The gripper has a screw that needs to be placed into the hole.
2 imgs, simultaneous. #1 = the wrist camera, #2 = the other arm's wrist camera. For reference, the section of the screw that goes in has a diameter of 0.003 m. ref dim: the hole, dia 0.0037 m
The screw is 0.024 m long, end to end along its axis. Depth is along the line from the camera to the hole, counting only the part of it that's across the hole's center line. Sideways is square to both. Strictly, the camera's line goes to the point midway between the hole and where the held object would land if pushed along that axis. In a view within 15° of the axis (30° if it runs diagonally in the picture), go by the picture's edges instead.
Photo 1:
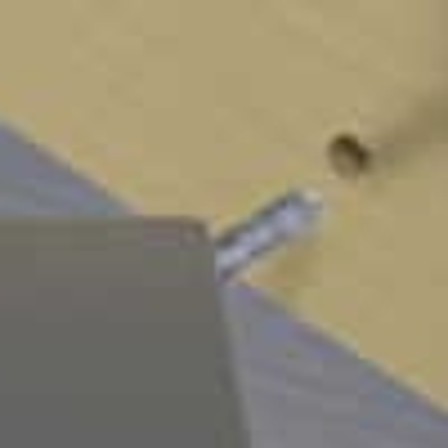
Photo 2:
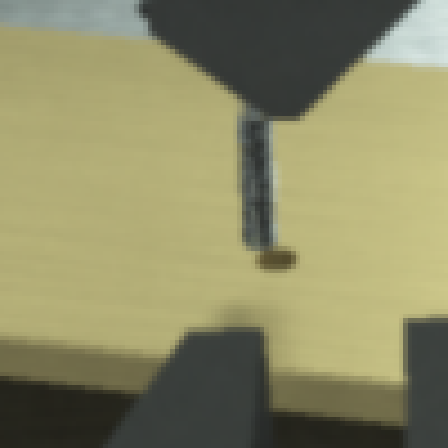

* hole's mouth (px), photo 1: [348, 157]
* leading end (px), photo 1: [302, 207]
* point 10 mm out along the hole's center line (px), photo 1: [266, 209]
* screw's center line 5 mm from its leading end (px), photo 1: [260, 234]
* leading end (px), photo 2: [260, 242]
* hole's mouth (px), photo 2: [276, 259]
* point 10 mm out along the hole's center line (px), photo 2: [273, 160]
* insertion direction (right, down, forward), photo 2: [0.01, 0.92, 0.40]
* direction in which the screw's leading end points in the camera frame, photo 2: [0.01, 0.92, 0.40]
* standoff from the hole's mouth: 0.004 m
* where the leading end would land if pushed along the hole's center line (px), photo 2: [261, 279]
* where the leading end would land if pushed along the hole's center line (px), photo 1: [331, 188]
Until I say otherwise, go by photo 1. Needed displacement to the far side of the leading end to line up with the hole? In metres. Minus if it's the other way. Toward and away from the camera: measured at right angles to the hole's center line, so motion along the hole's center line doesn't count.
-0.003
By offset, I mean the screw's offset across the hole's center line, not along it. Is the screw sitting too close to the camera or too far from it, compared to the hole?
Too far
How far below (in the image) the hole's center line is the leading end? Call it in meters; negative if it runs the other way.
0.001
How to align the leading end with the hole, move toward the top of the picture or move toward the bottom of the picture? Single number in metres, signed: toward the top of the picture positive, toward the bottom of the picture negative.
0.001
